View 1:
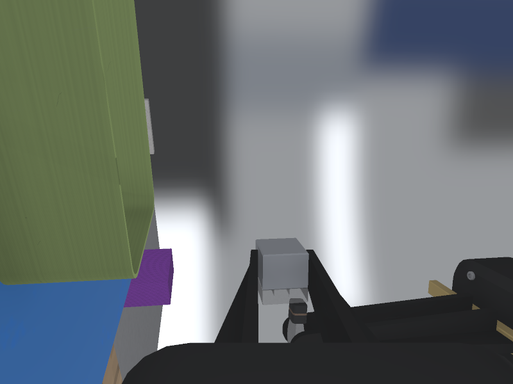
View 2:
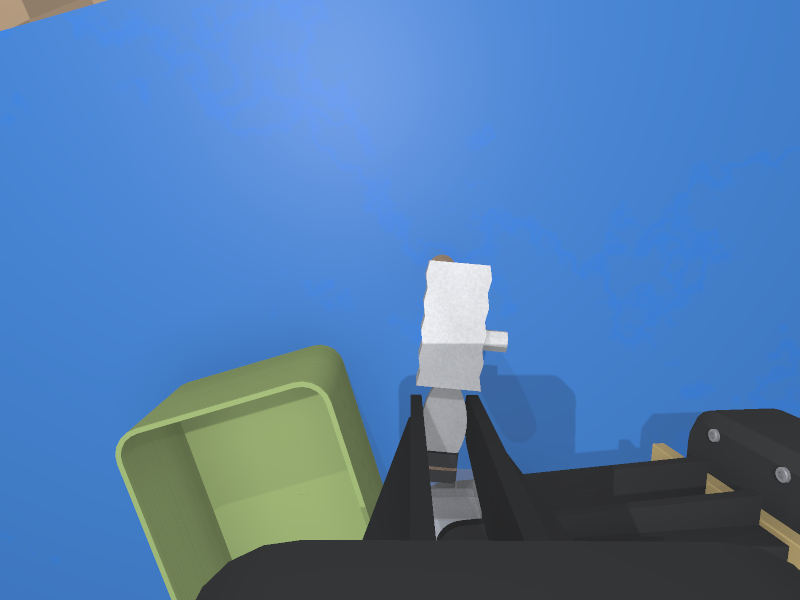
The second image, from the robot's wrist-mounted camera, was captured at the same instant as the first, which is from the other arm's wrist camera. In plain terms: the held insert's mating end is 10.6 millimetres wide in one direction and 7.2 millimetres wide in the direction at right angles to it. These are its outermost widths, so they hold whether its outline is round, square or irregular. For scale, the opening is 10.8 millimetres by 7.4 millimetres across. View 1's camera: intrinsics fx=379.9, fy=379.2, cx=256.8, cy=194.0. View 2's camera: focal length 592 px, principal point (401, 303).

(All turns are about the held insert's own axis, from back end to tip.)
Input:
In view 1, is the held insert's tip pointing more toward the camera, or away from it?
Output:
toward
